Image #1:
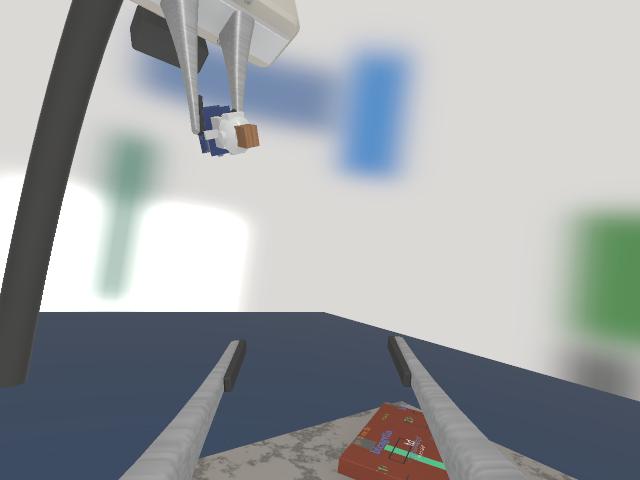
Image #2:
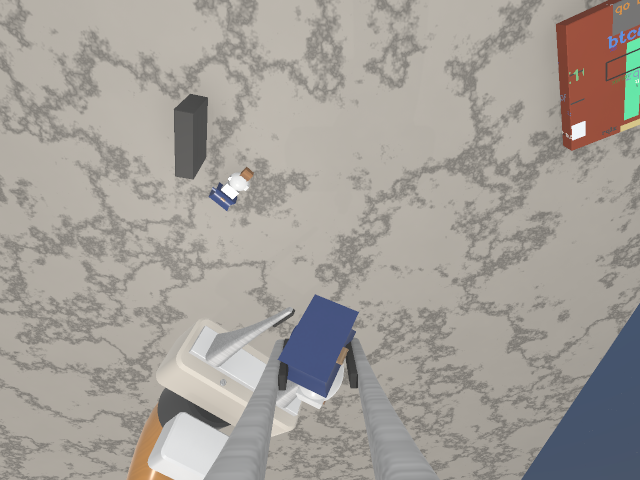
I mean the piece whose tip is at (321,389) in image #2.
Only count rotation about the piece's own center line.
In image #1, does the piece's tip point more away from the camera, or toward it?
toward

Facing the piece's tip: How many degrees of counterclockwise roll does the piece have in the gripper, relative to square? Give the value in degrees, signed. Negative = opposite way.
27

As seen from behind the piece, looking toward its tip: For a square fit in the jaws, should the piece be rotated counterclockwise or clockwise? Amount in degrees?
counterclockwise, 27°

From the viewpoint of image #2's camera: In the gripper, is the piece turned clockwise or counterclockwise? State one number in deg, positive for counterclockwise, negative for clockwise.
-27

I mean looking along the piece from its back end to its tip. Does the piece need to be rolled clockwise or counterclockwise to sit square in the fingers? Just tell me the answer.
counterclockwise
